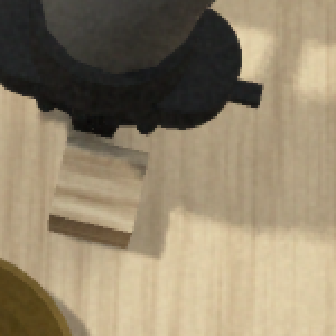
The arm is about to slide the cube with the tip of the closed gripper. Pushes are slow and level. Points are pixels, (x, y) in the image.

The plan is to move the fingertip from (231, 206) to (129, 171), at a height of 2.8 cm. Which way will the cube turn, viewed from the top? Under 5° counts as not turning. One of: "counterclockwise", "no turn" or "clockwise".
counterclockwise

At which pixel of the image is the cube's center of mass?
(97, 192)

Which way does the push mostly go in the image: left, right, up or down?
left
